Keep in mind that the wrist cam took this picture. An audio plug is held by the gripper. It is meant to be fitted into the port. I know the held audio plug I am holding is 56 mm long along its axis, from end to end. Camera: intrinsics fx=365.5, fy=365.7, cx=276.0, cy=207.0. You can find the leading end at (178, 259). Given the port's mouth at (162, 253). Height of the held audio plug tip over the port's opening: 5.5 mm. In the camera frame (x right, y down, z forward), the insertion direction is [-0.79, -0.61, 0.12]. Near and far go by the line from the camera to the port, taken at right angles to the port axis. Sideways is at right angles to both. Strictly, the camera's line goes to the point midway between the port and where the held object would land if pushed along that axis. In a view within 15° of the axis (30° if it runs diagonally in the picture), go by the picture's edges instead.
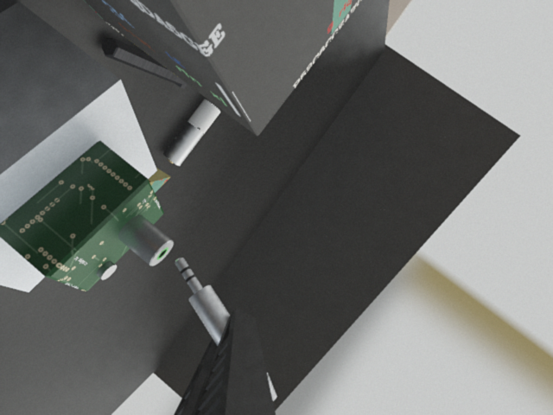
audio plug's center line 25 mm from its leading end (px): (217, 319)
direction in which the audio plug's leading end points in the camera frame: [-0.58, -0.78, 0.22]
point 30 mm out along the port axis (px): (228, 308)
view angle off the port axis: 74 degrees
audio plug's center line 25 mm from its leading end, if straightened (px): (233, 304)

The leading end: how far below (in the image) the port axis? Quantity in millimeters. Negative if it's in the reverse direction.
-2

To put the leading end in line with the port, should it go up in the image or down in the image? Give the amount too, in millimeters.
down, 2 mm

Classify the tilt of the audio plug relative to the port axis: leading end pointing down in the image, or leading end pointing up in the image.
up
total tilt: 17 degrees
